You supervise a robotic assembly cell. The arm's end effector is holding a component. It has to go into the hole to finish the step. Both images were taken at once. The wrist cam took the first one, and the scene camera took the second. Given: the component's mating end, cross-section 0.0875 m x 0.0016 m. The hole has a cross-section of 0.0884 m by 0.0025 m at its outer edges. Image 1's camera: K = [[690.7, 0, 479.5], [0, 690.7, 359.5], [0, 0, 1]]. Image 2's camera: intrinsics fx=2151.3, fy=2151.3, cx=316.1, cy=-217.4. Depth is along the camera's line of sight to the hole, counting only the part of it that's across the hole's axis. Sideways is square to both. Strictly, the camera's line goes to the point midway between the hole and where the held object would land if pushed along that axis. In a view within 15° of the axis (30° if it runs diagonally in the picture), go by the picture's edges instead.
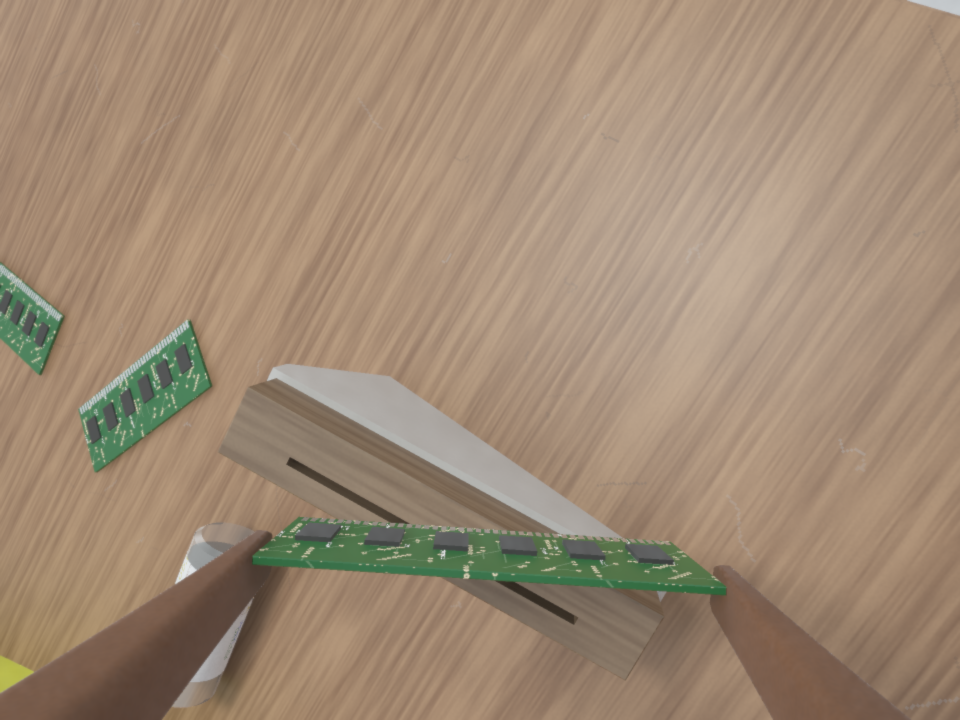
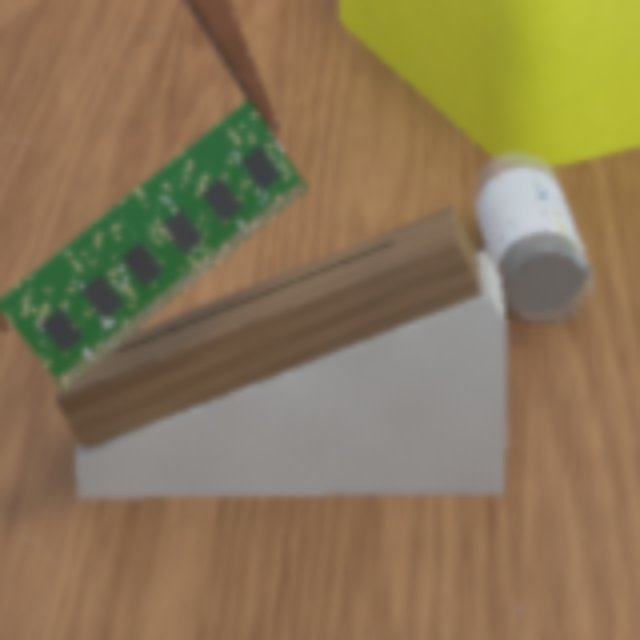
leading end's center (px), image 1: [485, 532]
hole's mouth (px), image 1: [430, 539]
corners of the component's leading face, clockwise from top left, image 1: [308, 517], [661, 540], [660, 547], [307, 523]
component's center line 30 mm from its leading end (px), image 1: [489, 567]
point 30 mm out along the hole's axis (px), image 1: [403, 587]
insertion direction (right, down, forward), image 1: [0.12, -0.10, 0.99]
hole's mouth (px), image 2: [254, 297]
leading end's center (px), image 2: [187, 286]
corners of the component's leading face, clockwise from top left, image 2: [68, 382], [301, 191], [303, 193], [70, 384]
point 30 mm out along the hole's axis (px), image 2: [210, 213]
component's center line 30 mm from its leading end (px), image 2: [133, 213]
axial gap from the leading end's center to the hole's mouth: 20.0 mm
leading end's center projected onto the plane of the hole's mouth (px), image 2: [218, 343]
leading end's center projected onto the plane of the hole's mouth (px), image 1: [494, 505]
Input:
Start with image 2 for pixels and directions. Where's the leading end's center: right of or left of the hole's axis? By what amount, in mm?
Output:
left, 15.2 mm
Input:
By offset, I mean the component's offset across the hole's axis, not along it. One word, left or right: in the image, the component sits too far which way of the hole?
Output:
left
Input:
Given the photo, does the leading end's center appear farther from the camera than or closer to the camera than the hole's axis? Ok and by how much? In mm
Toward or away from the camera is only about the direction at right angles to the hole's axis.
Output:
closer, 13.1 mm
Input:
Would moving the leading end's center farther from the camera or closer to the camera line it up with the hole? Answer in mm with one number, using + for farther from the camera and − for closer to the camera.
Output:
13.1
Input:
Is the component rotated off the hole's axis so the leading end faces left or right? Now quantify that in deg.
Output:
right, 7 degrees
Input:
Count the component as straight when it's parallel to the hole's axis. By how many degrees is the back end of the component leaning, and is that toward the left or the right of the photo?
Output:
7°, toward the left.
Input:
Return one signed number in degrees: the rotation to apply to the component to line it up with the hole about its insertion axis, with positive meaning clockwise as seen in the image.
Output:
24
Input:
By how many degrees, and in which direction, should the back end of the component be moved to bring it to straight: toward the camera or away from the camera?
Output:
9°, away from the camera
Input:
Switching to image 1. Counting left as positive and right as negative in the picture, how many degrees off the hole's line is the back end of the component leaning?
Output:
-5°
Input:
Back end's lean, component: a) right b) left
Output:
a
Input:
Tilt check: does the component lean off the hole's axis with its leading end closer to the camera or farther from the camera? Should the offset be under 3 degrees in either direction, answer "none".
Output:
farther
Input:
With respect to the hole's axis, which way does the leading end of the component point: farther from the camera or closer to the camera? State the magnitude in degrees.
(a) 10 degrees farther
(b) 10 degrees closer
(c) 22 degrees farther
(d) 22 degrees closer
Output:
a
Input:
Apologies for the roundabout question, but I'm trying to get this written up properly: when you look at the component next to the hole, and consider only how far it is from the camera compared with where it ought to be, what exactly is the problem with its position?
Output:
It's too close to the camera
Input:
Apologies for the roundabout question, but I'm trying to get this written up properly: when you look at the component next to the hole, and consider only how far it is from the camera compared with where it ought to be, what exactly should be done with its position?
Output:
Move it farther from the camera
